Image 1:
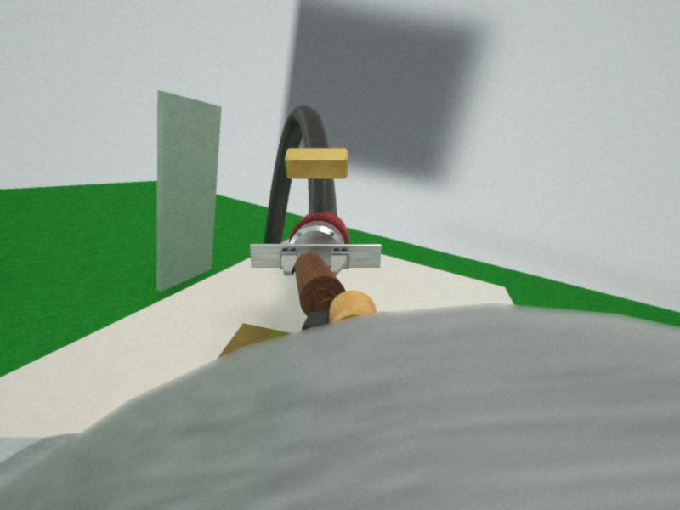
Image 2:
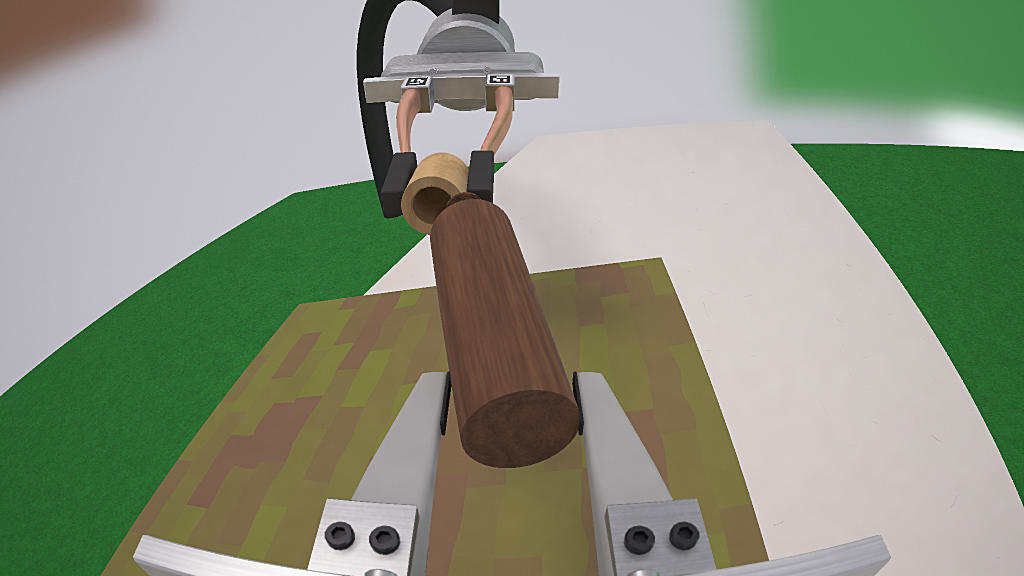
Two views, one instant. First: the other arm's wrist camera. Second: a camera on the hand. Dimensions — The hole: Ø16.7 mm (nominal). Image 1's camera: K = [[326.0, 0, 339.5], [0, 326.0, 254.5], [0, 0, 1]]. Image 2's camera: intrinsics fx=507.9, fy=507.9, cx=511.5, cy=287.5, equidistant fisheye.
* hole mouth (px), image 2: [432, 206]
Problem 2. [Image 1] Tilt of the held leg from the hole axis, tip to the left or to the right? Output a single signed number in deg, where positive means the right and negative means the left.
11
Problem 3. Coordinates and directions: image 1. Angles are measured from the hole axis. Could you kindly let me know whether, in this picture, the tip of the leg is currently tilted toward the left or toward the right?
The tip is tilted toward the right.
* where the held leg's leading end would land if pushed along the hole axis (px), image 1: [329, 313]
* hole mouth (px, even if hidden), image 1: [352, 312]
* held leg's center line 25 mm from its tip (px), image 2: [472, 239]
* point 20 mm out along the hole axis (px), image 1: [351, 299]
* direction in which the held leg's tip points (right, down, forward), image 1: [0.19, 0.19, -0.96]
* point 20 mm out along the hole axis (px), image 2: [425, 227]
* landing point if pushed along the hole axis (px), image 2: [465, 207]
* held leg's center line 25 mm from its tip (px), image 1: [323, 298]
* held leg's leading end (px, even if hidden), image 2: [464, 209]
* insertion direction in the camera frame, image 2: [0.00, -0.53, 0.85]
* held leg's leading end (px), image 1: [329, 312]
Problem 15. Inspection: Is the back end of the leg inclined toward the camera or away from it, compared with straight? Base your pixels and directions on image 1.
The back end is inclined 3° away from the camera.
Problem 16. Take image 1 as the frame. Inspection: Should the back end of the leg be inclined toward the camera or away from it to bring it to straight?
The back end should be inclined 3° toward the camera.
